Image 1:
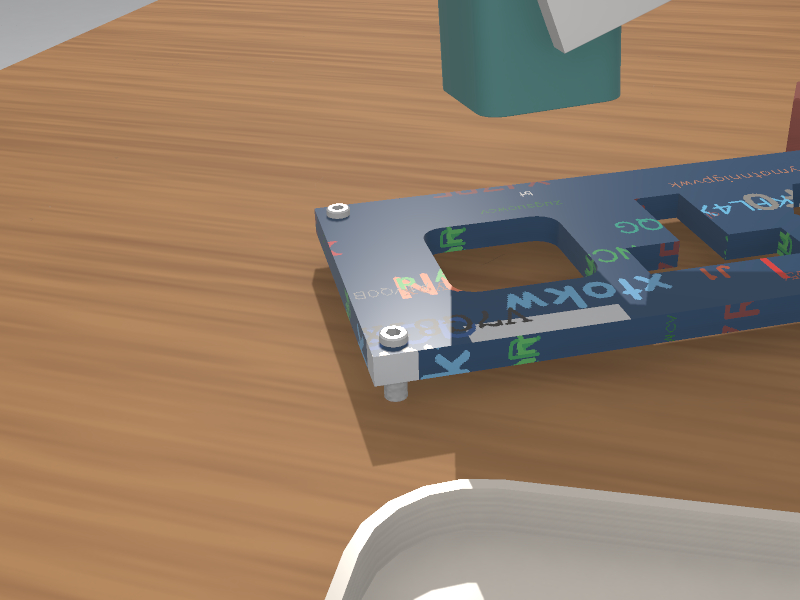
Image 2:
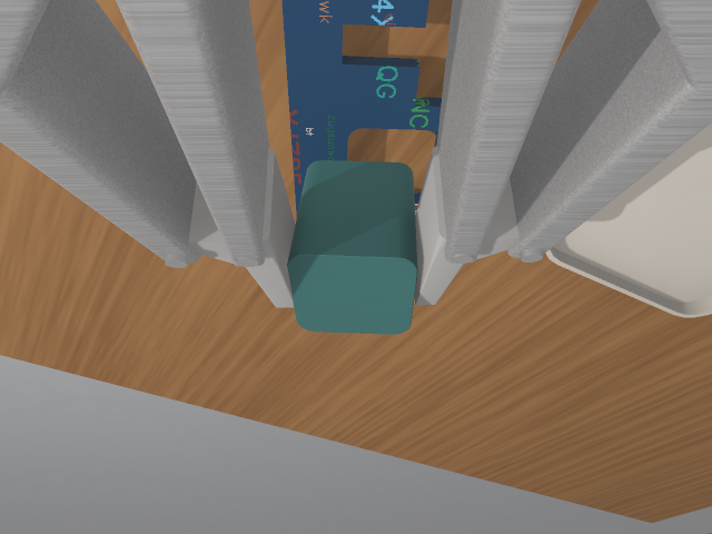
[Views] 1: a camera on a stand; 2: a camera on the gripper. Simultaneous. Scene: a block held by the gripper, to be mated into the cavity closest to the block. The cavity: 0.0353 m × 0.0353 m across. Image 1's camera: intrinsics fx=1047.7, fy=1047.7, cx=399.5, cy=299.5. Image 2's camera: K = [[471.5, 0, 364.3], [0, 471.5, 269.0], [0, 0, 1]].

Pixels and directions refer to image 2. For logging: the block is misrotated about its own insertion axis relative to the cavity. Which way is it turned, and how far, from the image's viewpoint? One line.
counterclockwise 3 degrees
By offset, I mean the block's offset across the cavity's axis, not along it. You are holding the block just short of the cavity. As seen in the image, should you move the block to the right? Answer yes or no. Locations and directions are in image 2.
Yes
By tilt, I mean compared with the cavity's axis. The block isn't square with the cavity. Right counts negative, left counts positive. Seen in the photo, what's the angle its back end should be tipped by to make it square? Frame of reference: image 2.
-4°
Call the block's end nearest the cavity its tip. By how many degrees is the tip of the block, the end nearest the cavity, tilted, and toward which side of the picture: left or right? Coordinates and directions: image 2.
4° to the right
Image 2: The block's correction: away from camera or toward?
Away from the camera.
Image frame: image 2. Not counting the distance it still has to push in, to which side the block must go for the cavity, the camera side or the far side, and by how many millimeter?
To the far side, 10.6 mm.
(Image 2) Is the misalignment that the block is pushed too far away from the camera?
No
